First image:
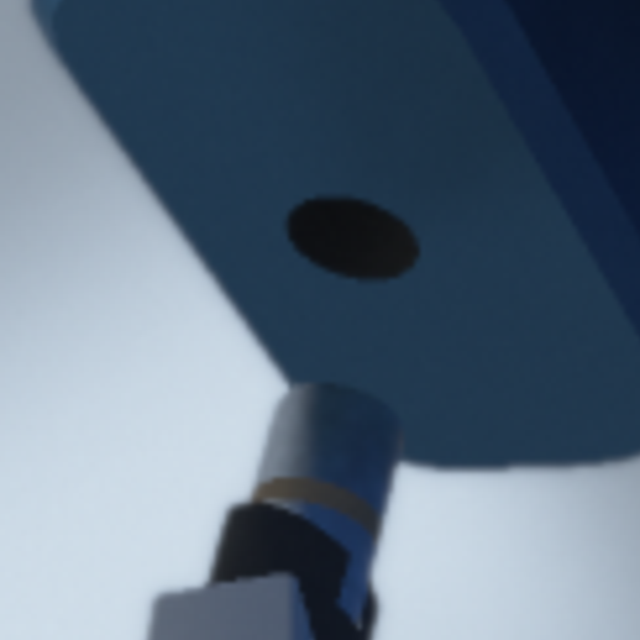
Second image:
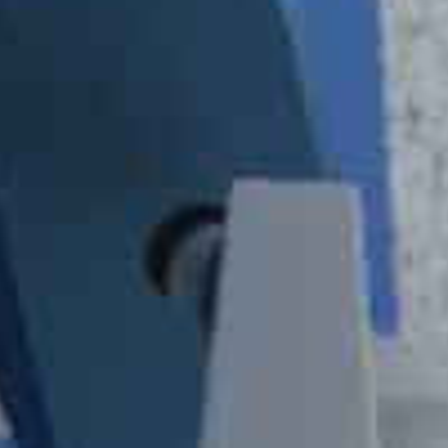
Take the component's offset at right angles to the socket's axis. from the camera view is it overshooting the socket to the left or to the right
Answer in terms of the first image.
to the right

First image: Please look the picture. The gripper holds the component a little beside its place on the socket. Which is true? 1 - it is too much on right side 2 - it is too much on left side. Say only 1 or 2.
1

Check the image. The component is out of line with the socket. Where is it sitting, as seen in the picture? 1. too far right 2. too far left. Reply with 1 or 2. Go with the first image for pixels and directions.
1

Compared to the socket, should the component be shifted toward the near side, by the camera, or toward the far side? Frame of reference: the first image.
Toward the near side, 2.2 mm.

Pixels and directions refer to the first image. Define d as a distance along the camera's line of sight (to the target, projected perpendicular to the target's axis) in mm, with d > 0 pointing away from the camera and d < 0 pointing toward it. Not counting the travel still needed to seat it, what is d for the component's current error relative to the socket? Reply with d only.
2.2
